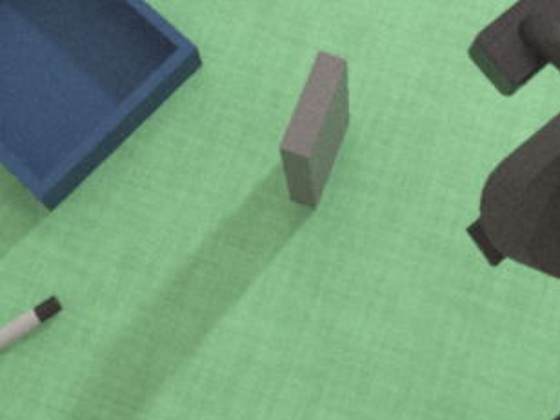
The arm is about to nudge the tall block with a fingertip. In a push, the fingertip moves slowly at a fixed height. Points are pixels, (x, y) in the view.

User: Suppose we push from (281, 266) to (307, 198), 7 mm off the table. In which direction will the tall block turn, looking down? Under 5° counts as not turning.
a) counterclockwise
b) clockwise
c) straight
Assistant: c
